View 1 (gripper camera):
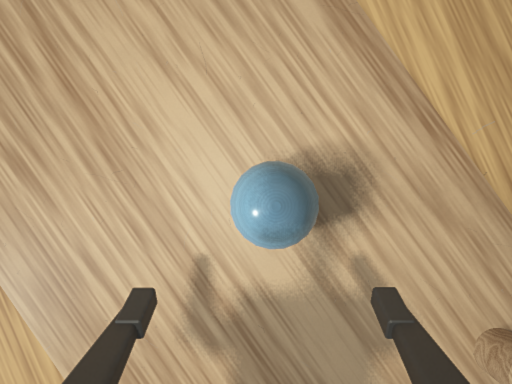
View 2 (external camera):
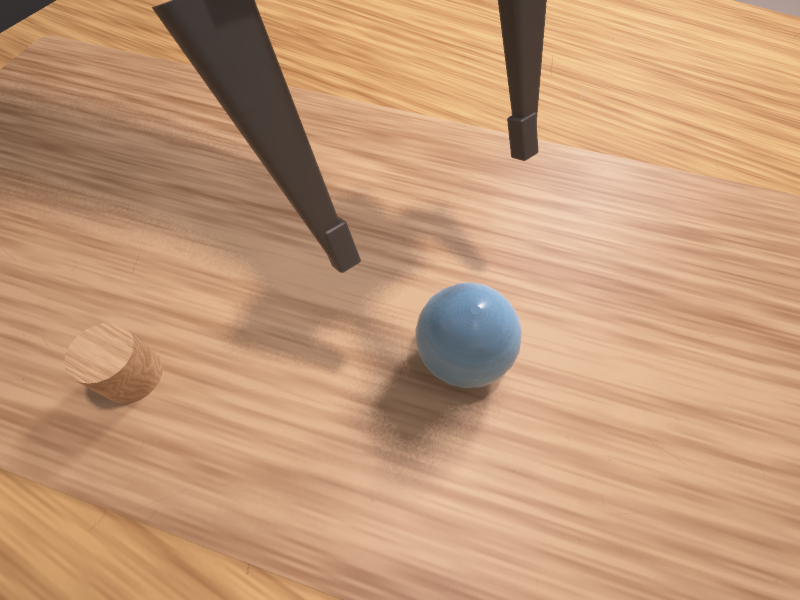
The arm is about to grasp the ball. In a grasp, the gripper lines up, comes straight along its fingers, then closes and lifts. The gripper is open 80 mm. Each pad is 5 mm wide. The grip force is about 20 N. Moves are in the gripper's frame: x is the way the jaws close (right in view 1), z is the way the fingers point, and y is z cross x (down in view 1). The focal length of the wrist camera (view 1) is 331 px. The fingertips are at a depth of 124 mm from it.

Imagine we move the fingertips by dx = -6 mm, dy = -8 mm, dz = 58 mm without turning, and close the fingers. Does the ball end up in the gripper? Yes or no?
Yes
